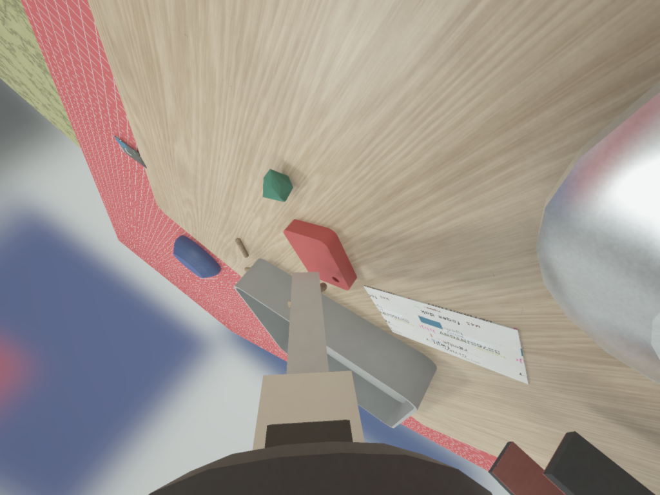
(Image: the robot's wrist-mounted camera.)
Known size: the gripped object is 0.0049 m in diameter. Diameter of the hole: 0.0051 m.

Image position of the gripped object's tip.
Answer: (325, 285)

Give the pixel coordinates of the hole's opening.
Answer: (335, 279)

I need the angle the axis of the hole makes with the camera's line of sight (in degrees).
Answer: 70

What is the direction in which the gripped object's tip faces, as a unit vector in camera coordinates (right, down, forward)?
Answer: [0.65, -0.30, 0.69]

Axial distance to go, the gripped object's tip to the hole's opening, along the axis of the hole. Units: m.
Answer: 0.0077 m

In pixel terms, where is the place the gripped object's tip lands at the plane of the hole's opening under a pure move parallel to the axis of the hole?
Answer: (333, 275)

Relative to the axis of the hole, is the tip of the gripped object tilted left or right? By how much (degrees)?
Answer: Unclear from this view: probably between 12° right and 44° right. I'd look again from closer, or from another side.

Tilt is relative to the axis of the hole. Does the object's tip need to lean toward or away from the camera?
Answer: It needs to lean toward the camera.

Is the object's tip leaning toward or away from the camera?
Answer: It's leaning away from the camera.

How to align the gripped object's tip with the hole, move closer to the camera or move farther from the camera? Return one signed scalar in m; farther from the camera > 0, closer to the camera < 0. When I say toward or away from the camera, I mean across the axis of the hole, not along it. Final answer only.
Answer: +0.0038
